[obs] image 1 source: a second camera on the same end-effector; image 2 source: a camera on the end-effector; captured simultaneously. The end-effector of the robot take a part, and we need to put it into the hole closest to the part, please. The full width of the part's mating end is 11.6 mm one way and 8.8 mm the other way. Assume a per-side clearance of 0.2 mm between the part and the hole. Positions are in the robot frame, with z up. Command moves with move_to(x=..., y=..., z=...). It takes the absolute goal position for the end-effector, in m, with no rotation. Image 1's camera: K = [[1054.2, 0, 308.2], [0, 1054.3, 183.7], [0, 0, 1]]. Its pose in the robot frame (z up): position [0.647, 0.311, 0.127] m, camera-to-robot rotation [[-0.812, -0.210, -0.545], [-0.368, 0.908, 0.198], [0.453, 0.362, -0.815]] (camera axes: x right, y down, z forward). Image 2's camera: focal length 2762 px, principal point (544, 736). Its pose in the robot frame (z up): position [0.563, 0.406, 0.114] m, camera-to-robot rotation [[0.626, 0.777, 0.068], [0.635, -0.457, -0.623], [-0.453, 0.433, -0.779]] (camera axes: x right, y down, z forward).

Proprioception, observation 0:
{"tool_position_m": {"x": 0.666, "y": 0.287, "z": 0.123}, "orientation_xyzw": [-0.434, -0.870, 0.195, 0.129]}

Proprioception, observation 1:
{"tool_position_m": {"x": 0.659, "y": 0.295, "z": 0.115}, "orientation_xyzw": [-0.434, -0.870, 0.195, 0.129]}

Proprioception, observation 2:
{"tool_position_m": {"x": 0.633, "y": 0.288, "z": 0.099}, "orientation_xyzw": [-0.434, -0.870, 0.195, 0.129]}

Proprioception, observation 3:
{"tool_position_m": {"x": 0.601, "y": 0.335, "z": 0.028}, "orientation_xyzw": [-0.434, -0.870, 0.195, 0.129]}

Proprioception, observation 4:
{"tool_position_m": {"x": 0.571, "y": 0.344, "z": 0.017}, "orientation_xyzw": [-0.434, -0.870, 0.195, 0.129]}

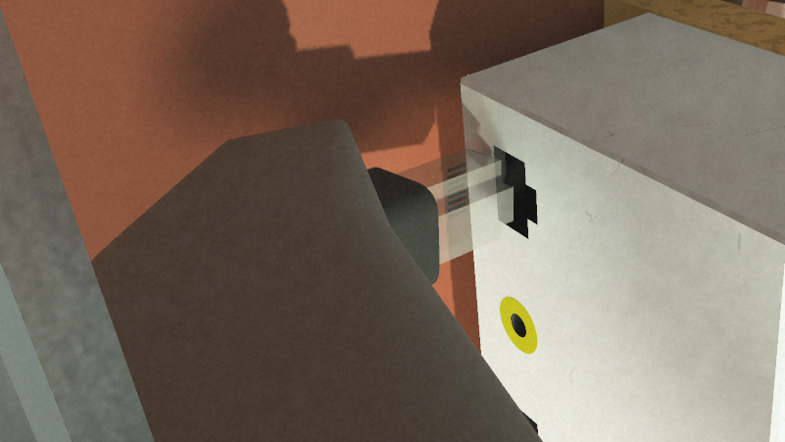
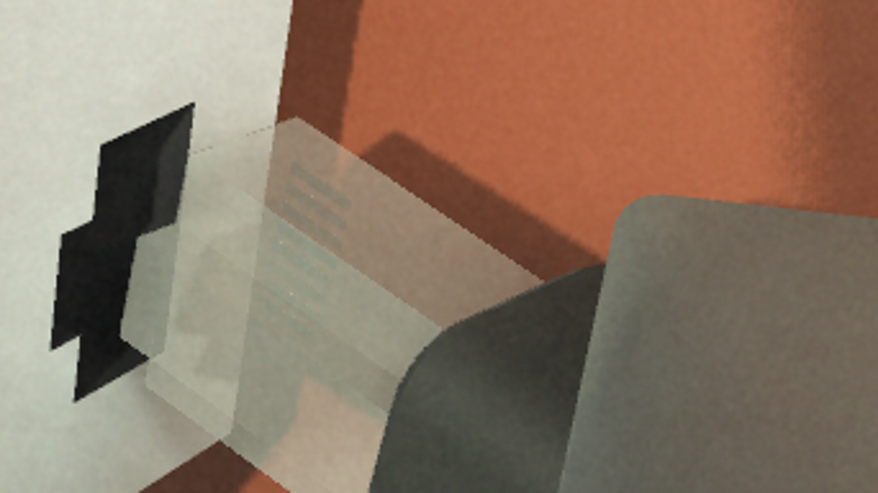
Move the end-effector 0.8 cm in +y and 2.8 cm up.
move_to(x=0.571, y=0.352, z=0.045)
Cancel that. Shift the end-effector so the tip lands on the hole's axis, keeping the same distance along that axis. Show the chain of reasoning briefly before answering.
Now at {"x": 0.571, "y": 0.344, "z": 0.017}
Move by {"x": 0.000, "y": 0.000, "z": 0.003}
x: 0.571 + 0.000 = 0.571
y: 0.344 + 0.000 = 0.344
z: 0.017 + 0.003 = 0.020
So: move_to(x=0.571, y=0.344, z=0.020)
